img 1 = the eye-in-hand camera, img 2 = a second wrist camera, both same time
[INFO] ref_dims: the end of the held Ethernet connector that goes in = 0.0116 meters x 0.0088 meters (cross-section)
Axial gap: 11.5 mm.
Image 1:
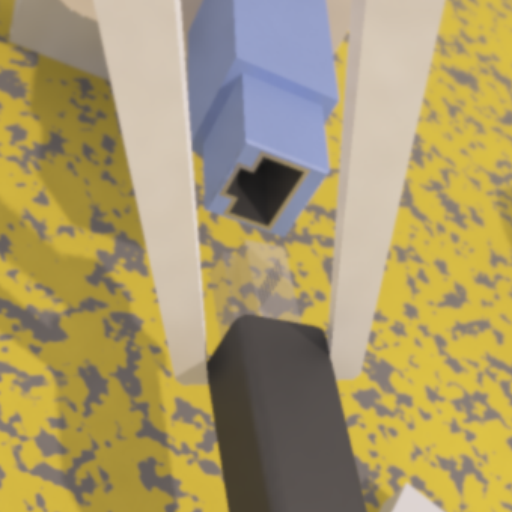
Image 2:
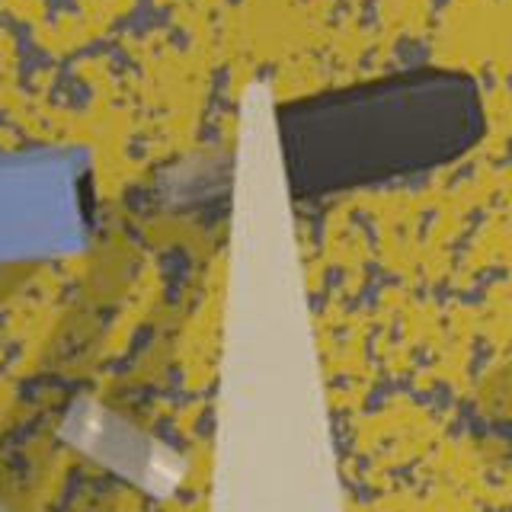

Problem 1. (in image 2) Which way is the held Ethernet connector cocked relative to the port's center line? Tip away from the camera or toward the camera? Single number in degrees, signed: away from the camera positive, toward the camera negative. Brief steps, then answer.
If it were straight, the held Ethernet connector would be seen about 81° from end-on
It's seen about 80° from end-on
Its rear end leans 81 - 80 = 1° toward the camera, so its tip points away from the camera
So: 1
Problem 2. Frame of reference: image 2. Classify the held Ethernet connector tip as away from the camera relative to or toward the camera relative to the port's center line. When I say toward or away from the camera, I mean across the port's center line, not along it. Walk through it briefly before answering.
Image 2: tip at [162, 183], port at [86, 194]
Image 1: tip at [248, 268], port at [265, 192]
Let g be the gap along the axis, d the offset away from image 2's camera, and s the offset downward in image 2
s ≈ -0.4 mm
In image 2 it looks 12.5 mm out along the axis: 0.97 g + 0.23 d = 12.5
In image 1 it looks -3.4 mm across the axis (right is positive): -0.67 d - 0.75 s = -3.4
Solving: g = 11.6 mm, d = 5.5 mm
So: away
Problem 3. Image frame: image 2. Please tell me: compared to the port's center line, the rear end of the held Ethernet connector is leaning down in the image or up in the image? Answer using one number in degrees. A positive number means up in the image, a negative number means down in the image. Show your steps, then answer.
Tip at [162, 183]
50 mm back along its center line: [462, 106]
If it were straight, that would be at [469, 147]
The difference has a component of 42.0 px up in the image
At about 6.26 px/mm, that's 42.0 / 6.26 = 6.7 mm
Its rear end leans asin(6.7 / 50) = 8° that way, so its tip points down in the image
So: 8
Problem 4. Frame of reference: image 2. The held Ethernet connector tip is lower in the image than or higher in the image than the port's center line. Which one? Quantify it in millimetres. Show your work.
Tip at [162, 183], port at [86, 194]
Gap along the axis ≈ 11.5 mm
Pushed straight in, it lands at [93, 191]
Its miss has a component of 2.4 px up in the image
Scale that way ≈ 6.15 px/mm
Offset = 2.4 / 6.15 = 0.4 mm
So: higher, 0.4 mm
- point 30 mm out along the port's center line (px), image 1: [275, 340]
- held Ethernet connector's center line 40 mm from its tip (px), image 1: [293, 497]
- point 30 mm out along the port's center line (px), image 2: [273, 172]
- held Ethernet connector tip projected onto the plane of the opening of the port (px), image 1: [246, 215]
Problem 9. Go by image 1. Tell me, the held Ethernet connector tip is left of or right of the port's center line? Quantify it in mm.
left, 3.3 mm
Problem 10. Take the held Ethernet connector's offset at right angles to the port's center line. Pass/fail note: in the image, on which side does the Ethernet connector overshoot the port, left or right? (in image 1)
Left
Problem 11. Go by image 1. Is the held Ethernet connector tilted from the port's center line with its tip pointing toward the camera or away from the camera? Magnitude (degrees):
toward, 4 degrees
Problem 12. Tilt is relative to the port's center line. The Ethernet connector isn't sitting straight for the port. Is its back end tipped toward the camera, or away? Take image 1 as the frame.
Away
